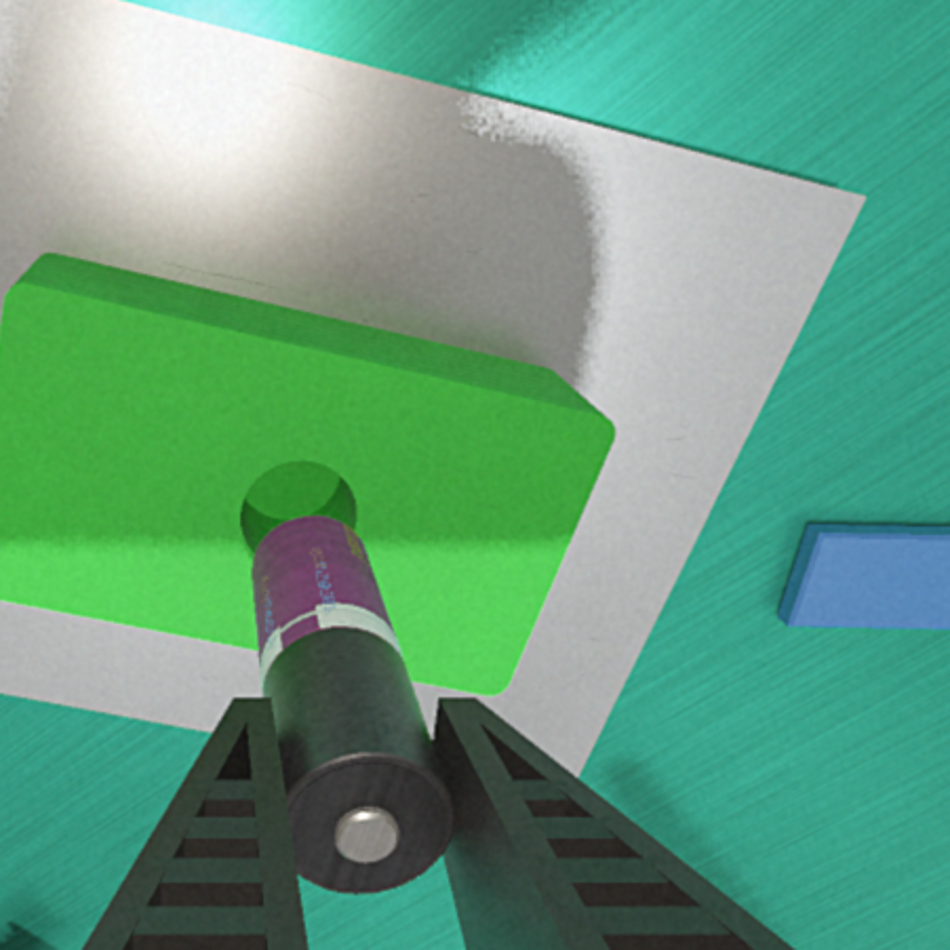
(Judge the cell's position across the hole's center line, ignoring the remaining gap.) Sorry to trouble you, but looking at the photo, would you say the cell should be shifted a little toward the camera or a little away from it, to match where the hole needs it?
toward

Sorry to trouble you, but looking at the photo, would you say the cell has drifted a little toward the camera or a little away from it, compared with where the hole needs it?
away

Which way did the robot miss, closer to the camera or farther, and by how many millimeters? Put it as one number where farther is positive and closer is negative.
+3 mm
